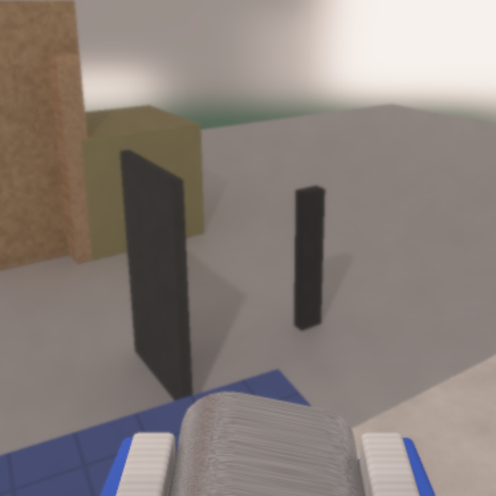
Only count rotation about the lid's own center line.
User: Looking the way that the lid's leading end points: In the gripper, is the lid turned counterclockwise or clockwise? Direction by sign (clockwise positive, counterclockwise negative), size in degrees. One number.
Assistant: 14
